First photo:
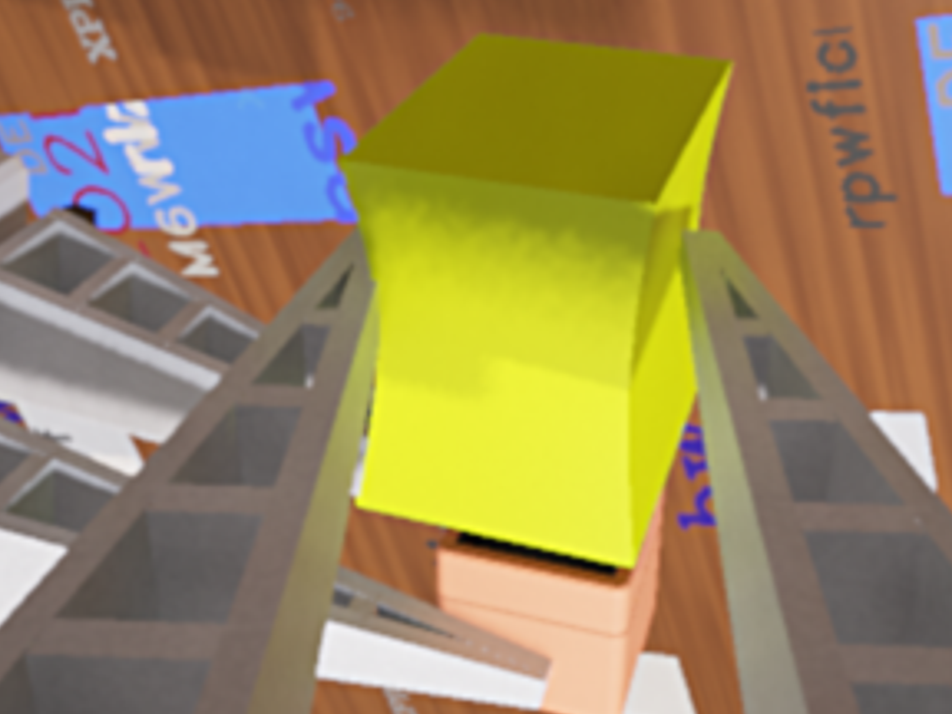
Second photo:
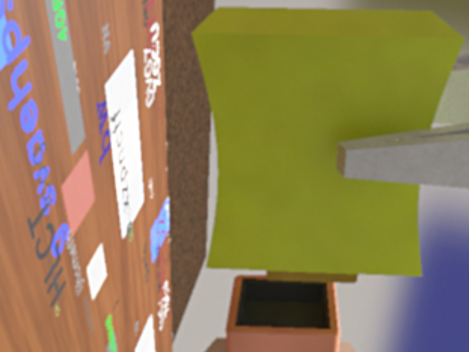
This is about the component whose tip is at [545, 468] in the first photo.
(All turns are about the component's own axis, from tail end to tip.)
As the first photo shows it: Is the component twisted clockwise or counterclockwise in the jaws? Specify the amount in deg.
clockwise, 16°
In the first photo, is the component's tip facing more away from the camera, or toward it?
away
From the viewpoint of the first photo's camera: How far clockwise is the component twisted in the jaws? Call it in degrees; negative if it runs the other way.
16
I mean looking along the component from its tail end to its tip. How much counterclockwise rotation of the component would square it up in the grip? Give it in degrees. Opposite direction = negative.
16
